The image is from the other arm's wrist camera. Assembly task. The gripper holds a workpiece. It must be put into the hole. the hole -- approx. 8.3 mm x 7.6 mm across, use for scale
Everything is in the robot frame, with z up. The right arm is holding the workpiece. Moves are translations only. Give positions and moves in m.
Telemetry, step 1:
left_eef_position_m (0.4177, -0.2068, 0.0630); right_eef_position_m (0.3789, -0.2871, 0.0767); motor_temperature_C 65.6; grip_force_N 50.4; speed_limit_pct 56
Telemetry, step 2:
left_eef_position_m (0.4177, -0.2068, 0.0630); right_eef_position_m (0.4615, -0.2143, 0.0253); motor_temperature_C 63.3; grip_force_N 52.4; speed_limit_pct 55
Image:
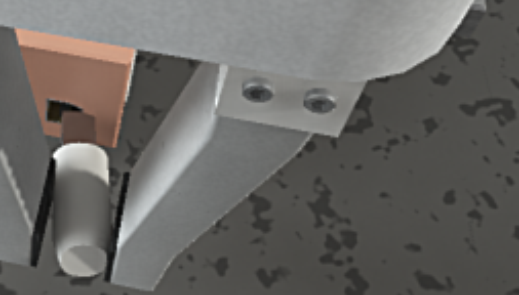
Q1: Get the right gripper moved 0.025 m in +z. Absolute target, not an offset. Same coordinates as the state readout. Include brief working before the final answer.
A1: Now at (0.4615, -0.2143, 0.0253)
Move by (0.0000, 0.0000, 0.0250)
x: 0.4615 + 0.0000 = 0.4615
y: -0.2143 + 0.0000 = -0.2143
z: 0.0253 + 0.0250 = 0.0503
So: (0.4615, -0.2143, 0.0503)
